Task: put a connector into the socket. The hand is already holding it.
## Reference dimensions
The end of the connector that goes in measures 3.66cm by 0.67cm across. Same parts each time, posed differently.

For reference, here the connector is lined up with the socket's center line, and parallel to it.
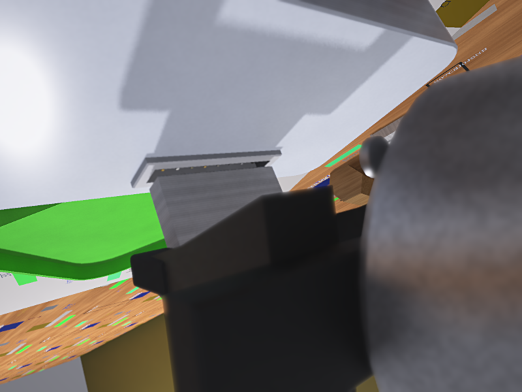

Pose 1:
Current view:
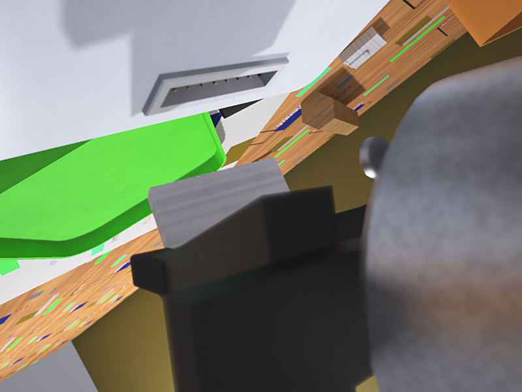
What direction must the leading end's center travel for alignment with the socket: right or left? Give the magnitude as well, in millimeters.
15.3 mm right
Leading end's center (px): (213, 176)
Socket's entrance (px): (224, 87)

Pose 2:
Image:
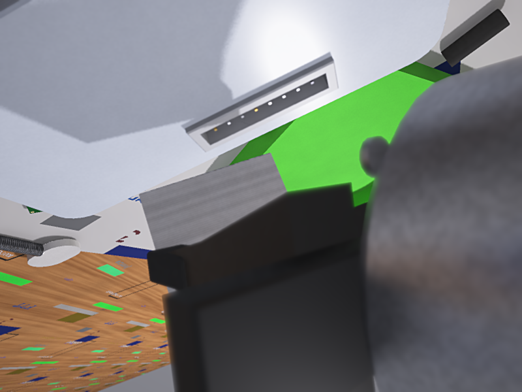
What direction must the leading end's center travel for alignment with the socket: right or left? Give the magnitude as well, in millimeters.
21.1 mm right
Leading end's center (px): (207, 176)
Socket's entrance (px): (264, 111)

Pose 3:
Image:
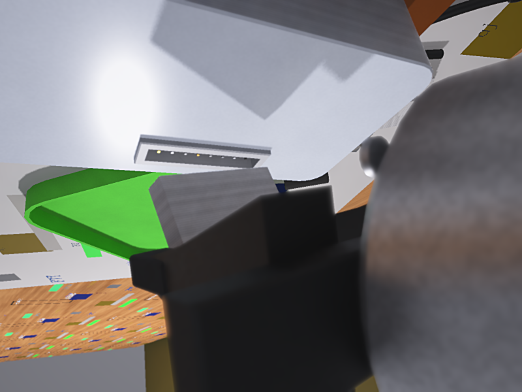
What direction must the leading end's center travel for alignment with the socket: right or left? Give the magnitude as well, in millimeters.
1.9 mm left
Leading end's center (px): (213, 176)
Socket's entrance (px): (204, 159)
